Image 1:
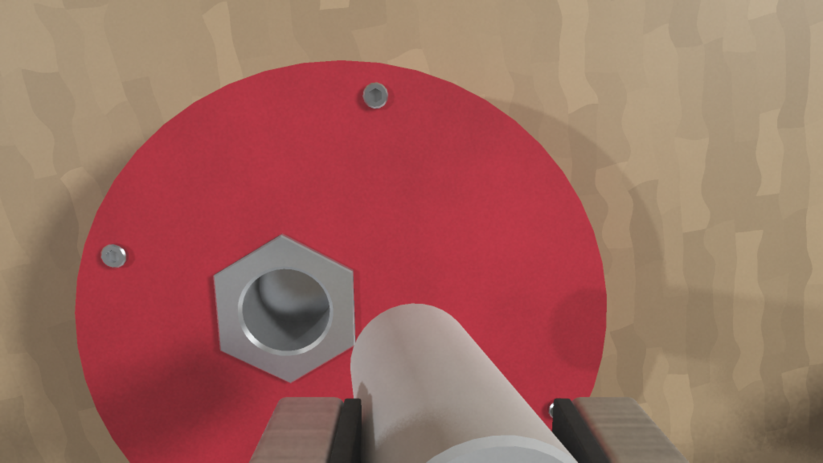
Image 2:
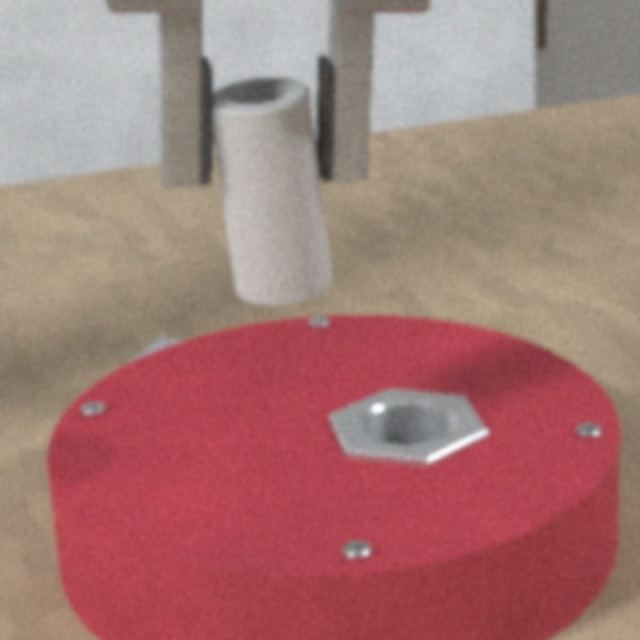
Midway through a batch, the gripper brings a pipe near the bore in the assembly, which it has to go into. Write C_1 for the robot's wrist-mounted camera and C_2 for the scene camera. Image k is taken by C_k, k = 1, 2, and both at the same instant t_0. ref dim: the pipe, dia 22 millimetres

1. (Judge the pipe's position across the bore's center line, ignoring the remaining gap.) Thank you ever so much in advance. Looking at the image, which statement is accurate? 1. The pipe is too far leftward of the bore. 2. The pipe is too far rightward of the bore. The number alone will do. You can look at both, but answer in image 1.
2
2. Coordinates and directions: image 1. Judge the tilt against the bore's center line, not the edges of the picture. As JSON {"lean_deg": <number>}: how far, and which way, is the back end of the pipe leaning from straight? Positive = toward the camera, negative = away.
{"lean_deg": 5}
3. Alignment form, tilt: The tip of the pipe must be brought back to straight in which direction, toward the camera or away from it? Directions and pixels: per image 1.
The tip must be brought back 5° toward the camera.
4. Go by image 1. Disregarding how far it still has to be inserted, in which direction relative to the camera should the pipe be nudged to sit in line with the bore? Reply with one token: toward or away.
away
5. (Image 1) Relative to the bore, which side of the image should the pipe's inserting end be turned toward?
Right
